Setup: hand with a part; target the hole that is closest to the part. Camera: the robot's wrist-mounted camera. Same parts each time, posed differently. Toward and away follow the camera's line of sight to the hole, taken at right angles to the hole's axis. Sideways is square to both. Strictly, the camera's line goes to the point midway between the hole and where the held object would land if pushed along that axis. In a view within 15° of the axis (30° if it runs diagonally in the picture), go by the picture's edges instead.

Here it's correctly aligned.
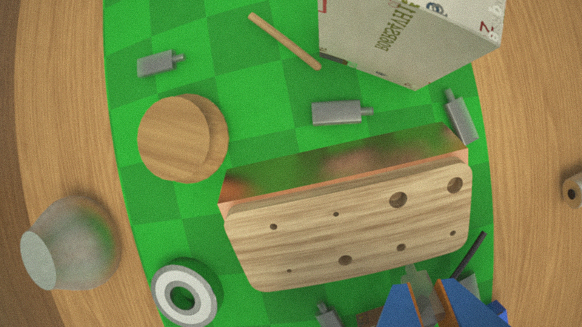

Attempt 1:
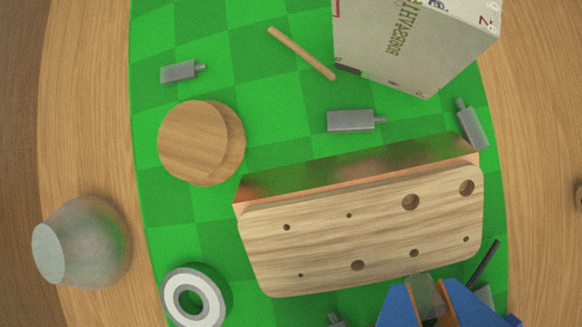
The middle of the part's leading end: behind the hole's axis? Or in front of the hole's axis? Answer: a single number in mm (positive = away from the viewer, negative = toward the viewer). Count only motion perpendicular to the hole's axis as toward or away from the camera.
3
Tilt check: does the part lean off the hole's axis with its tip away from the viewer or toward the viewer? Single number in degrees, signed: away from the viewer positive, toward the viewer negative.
9
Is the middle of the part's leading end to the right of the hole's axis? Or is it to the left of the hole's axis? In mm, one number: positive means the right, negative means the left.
-4
